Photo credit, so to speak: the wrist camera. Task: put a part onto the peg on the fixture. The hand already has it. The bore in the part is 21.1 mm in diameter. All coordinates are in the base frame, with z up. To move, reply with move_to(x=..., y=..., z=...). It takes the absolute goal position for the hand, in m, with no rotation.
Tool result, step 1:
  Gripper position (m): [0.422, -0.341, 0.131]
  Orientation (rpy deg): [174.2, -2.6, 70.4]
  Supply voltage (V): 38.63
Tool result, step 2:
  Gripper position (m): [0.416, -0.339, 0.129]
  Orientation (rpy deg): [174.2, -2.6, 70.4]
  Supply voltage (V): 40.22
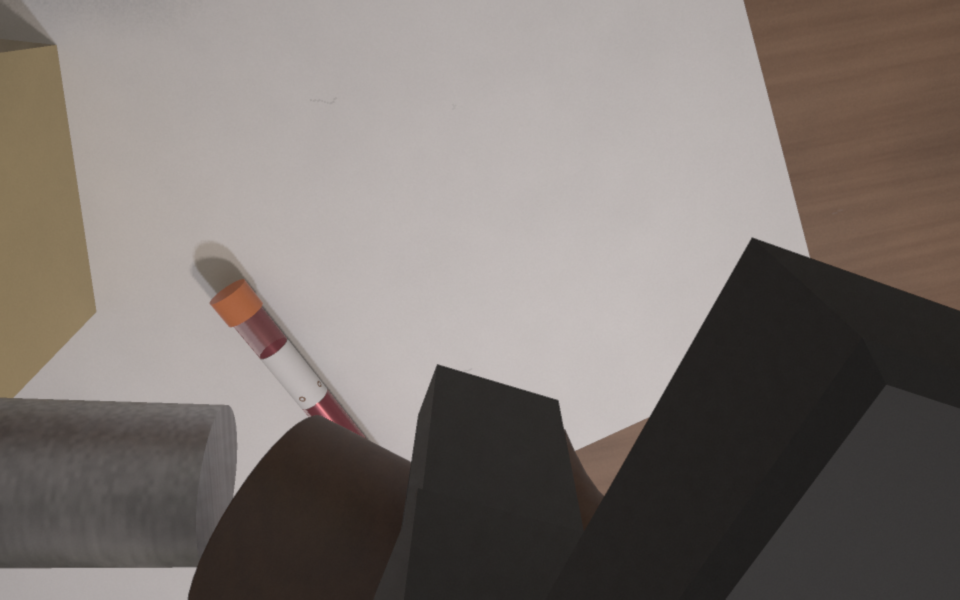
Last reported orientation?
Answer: [174.2, -2.6, 70.4]

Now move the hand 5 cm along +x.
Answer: move_to(x=0.466, y=-0.339, z=0.129)

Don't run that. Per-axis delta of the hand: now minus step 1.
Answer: [-0.006, 0.002, -0.002]
